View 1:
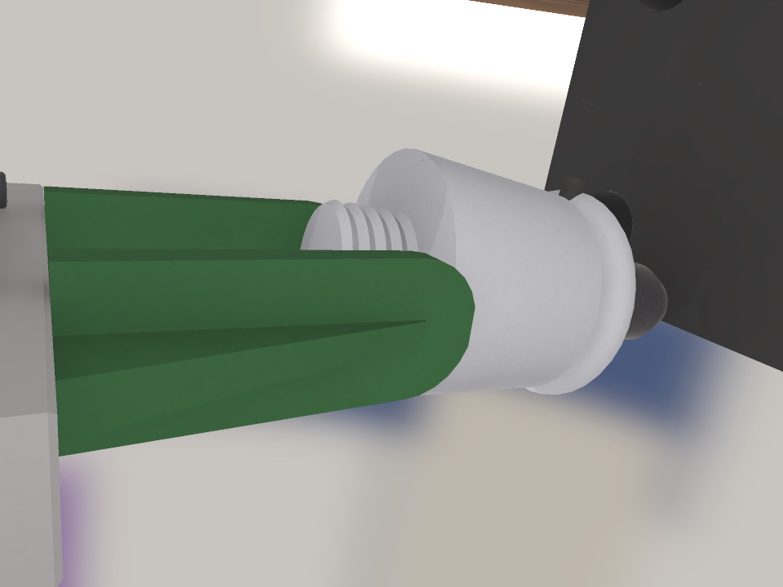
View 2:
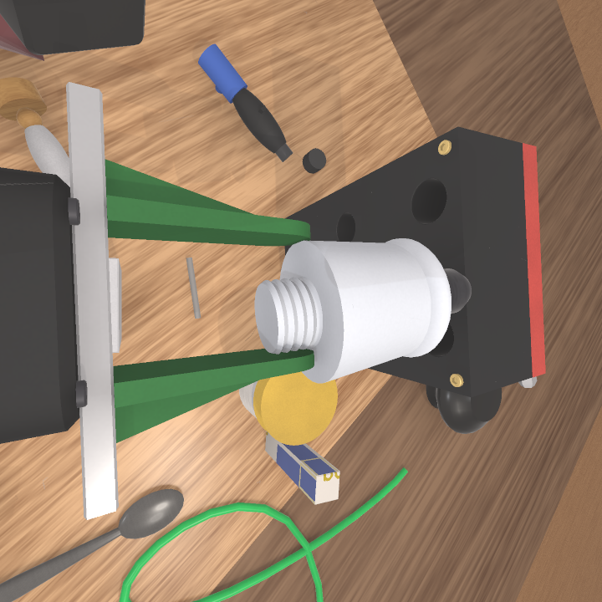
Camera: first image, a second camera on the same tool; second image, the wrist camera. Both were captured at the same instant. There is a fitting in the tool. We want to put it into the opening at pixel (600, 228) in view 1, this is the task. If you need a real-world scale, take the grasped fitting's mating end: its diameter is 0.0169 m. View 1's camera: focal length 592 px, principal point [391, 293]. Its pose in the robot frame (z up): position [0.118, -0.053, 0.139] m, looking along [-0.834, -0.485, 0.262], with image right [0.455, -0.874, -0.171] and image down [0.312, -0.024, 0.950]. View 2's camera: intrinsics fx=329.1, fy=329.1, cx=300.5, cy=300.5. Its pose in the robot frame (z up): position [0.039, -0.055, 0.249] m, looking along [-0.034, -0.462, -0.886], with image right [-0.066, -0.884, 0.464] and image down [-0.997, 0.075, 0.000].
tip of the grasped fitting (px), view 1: [643, 302]
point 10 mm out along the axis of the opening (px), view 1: [570, 225]
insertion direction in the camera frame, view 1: [0.87, 0.02, 0.49]
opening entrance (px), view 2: [434, 334]
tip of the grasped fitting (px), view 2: [457, 289]
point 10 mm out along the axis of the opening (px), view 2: [417, 337]
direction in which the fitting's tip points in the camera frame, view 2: [0.90, -0.12, 0.41]
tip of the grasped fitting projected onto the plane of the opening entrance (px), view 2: [459, 289]
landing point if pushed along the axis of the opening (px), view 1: [647, 303]

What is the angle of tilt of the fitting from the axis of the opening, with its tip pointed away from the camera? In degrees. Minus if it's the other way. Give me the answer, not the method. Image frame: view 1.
-1.8

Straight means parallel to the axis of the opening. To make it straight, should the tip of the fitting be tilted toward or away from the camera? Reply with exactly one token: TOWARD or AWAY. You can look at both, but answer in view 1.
AWAY

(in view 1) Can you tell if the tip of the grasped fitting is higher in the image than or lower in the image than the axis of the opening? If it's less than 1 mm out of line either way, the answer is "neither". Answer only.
lower

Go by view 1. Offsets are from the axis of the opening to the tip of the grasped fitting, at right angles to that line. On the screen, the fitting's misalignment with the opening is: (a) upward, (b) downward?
(b) downward

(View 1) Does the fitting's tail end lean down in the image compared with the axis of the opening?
no

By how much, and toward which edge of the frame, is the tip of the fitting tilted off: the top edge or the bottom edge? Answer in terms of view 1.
3.5° toward the bottom edge

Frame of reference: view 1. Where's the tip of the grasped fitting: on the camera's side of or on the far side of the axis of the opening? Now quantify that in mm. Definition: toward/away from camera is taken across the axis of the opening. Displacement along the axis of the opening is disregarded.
camera's side, 15.4 mm

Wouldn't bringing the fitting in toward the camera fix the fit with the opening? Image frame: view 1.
No

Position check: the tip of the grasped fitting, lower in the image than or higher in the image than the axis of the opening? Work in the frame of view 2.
higher
